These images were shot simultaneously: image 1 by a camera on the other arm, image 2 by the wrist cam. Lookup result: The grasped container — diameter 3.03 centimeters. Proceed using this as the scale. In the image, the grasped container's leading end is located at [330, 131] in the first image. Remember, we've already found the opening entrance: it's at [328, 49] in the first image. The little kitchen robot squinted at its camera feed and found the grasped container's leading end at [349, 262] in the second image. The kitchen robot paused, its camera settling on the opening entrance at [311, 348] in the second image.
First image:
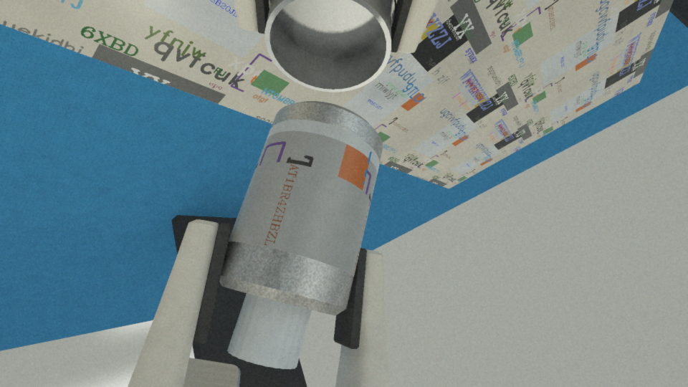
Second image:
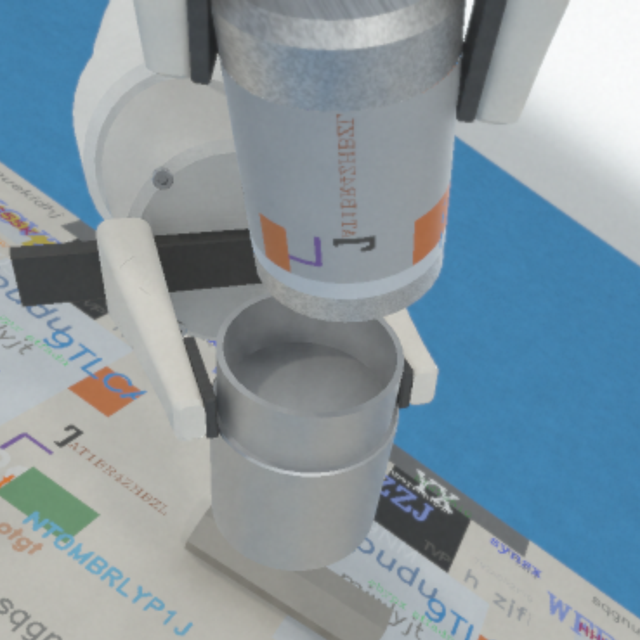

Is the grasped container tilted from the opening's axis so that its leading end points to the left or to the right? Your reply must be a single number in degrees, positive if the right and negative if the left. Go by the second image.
8
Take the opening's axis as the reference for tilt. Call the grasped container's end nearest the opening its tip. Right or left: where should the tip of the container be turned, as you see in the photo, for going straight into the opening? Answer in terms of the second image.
left
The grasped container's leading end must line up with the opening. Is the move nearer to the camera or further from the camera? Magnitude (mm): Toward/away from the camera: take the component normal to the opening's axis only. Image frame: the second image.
Further, 4.3 mm
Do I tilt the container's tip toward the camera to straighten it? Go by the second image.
Yes.
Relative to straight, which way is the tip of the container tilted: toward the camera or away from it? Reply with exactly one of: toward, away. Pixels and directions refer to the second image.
away
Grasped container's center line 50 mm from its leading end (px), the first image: [273, 321]
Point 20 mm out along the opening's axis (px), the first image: [322, 106]
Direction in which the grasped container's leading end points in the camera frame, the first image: [0.24, -0.91, 0.34]
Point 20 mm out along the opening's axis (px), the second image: [321, 261]
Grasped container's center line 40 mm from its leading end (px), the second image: [339, 9]
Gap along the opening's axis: 23.8 mm
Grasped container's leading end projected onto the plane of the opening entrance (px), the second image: [334, 367]
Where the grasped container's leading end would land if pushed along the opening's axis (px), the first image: [335, 65]
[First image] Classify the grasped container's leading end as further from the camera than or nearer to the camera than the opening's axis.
Further
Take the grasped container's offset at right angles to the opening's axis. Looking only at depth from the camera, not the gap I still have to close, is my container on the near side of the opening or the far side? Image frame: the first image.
It's on the far side.
